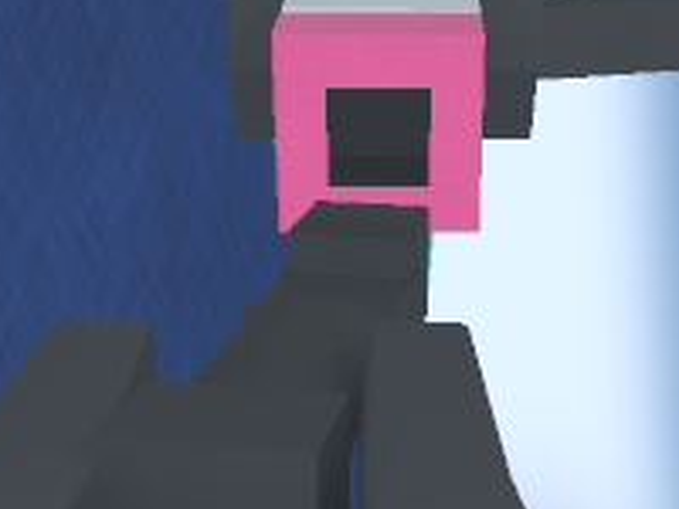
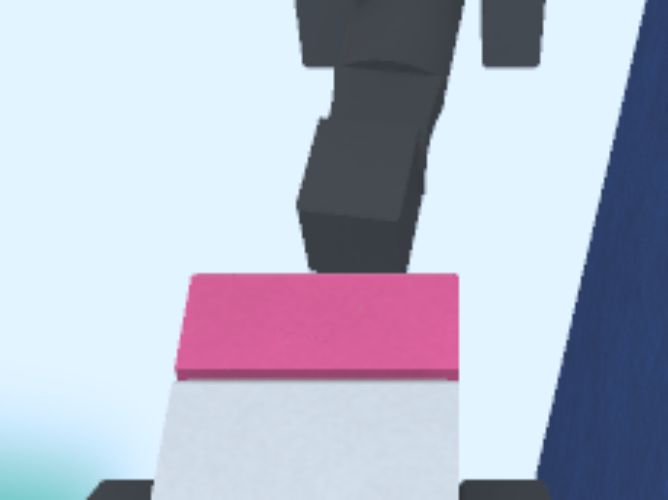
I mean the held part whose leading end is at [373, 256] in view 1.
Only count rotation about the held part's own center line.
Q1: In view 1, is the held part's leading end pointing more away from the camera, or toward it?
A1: away
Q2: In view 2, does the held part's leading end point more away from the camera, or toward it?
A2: toward
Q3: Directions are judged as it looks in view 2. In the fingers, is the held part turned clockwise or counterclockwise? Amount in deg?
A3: counterclockwise, 1°
